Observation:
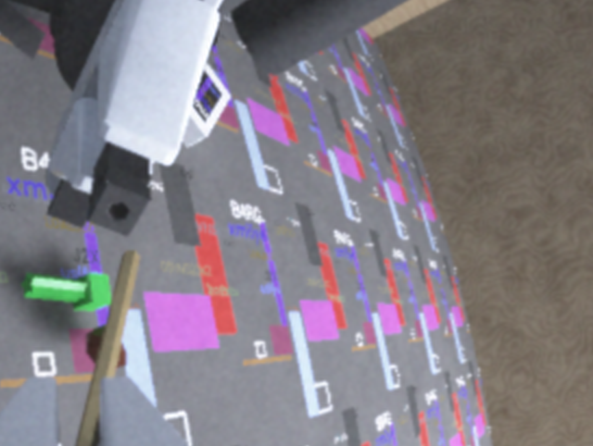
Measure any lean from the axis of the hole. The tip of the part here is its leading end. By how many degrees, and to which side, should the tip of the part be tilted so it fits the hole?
7.5° to the left
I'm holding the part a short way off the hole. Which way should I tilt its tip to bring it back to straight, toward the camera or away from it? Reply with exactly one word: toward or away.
away
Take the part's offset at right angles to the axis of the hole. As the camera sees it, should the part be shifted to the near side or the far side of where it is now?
the near side
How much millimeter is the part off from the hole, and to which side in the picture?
2.9 mm to the right
